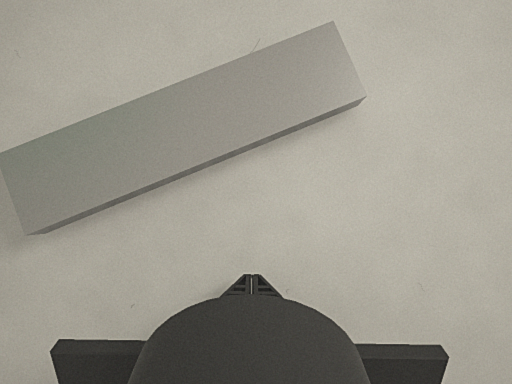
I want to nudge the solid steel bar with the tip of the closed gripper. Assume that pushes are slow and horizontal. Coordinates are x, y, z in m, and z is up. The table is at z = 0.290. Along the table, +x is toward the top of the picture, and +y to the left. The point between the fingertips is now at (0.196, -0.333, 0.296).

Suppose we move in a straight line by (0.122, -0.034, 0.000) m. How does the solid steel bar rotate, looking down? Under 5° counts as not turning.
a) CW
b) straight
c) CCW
c

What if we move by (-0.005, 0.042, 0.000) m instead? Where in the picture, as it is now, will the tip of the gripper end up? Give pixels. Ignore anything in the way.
(166, 291)
